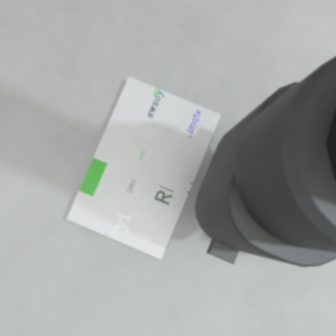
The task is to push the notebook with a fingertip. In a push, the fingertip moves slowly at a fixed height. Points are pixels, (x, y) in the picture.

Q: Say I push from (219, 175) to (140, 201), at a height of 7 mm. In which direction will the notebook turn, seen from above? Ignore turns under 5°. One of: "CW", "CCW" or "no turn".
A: CW
